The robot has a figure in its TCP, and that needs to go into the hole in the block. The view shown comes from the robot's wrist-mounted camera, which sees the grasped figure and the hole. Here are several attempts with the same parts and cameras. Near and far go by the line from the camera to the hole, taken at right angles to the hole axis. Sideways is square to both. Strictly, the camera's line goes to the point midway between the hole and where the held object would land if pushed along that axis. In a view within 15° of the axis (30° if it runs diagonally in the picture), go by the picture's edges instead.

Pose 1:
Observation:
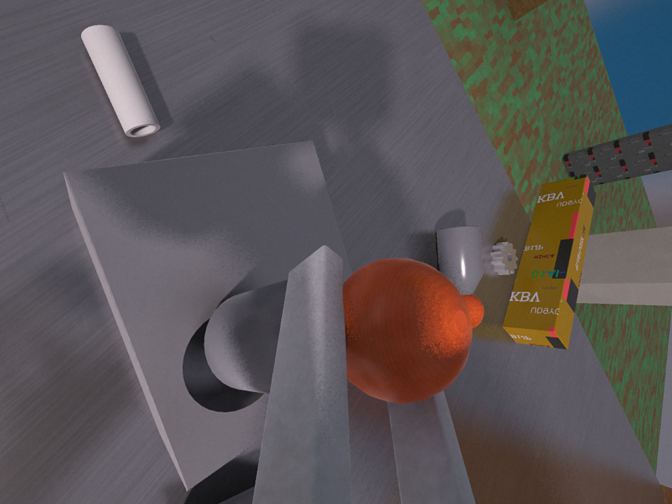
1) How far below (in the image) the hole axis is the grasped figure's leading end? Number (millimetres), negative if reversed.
-6.5
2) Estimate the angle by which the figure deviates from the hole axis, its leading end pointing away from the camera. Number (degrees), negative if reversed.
-2
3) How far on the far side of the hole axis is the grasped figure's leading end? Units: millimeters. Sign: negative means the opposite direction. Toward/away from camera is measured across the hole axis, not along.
0.2
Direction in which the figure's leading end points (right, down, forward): [-0.66, 0.23, 0.71]

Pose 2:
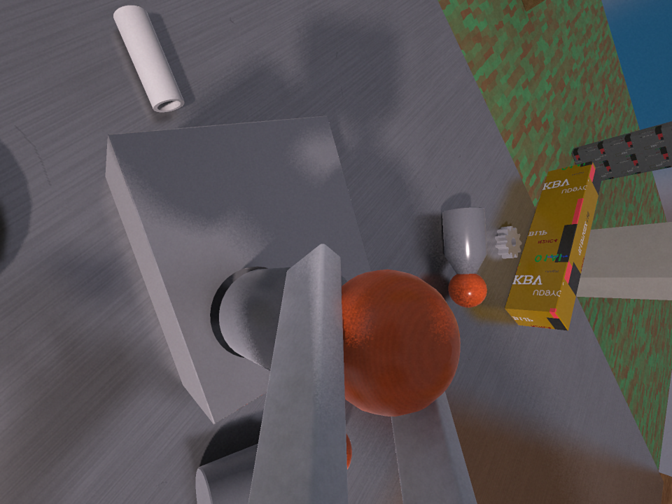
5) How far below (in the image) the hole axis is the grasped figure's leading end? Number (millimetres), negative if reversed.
0.0
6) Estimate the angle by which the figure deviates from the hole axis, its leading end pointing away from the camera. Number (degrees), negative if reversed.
0
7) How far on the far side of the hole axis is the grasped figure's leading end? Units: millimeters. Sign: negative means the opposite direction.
0.0
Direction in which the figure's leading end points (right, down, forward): [-0.58, 0.06, 0.81]

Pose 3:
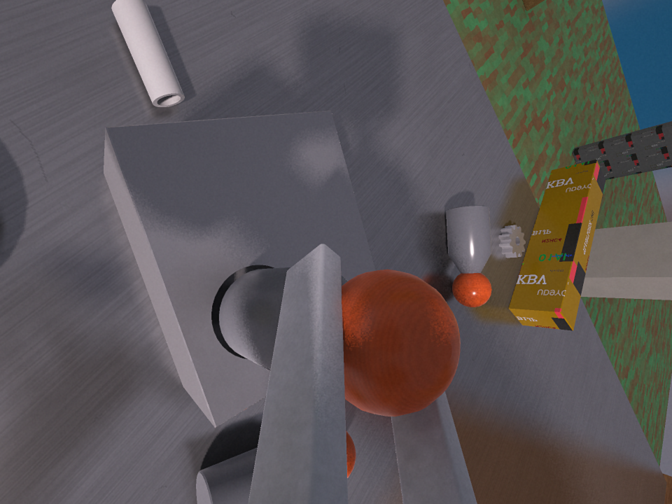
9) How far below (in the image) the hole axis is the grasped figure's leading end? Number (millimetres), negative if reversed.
0.3
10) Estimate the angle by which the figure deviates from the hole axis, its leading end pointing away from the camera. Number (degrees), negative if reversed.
0
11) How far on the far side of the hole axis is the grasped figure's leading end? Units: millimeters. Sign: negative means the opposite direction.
0.7
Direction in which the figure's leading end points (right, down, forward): [-0.58, 0.06, 0.81]

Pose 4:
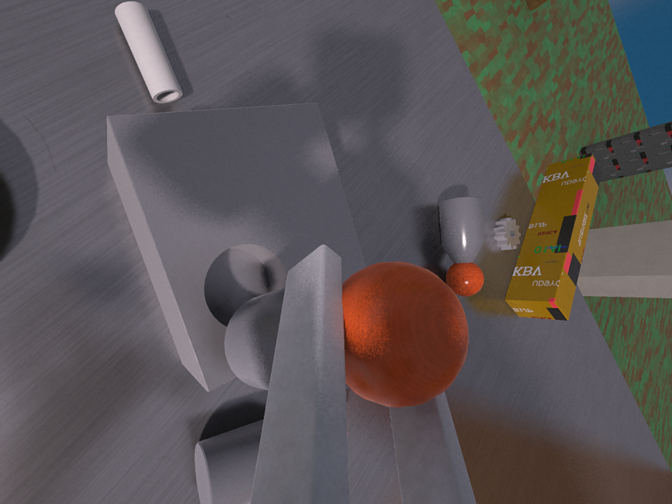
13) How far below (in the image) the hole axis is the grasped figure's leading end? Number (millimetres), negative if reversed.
15.2
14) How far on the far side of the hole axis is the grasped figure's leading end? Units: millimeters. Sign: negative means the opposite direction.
5.6
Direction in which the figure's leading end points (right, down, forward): [-0.57, 0.24, 0.79]

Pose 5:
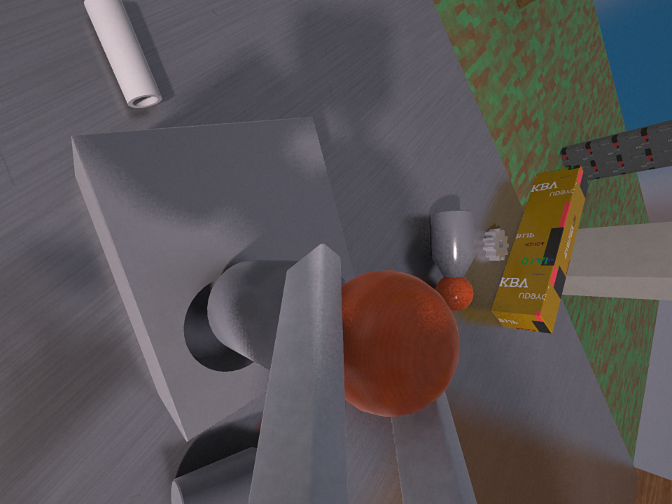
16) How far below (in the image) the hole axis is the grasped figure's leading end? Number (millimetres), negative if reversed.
-6.6
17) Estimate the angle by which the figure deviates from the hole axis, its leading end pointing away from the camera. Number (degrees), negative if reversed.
-2
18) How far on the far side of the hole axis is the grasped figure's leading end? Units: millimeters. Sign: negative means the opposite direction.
1.6
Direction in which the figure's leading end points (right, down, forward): [-0.63, 0.01, 0.78]

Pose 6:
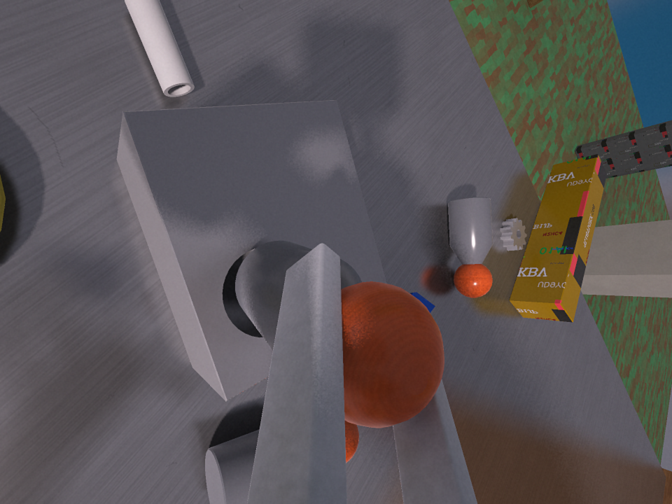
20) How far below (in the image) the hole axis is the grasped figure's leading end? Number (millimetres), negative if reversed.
-3.2
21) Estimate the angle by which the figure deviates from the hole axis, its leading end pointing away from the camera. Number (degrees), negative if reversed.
6
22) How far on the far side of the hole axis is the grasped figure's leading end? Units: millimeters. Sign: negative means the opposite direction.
1.9
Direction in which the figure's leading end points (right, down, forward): [-0.46, -0.14, 0.87]

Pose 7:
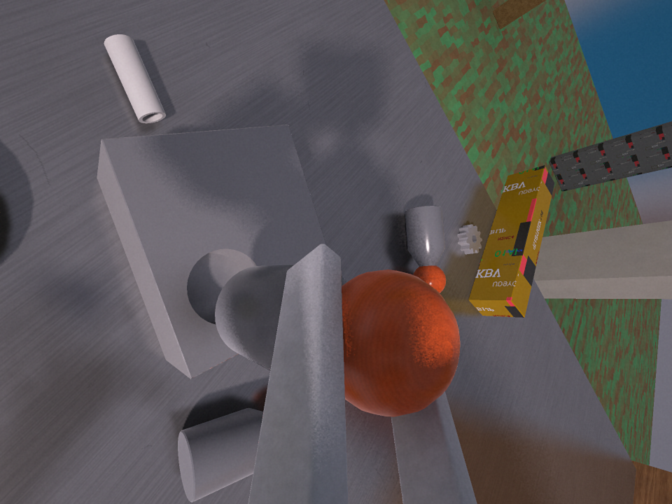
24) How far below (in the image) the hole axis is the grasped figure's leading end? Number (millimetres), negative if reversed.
8.0
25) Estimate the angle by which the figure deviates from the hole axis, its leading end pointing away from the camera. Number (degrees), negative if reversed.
0
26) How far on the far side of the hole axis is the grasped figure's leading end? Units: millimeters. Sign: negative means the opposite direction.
-0.2
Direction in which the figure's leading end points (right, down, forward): [-0.60, 0.05, 0.80]

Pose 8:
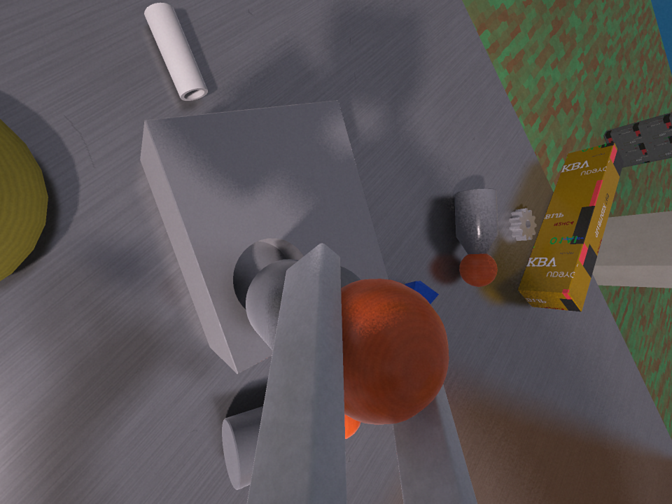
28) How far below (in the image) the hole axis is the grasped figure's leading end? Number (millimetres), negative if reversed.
6.8
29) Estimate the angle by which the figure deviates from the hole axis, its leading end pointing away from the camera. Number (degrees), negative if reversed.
6
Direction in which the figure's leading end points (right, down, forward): [-0.42, -0.02, 0.91]
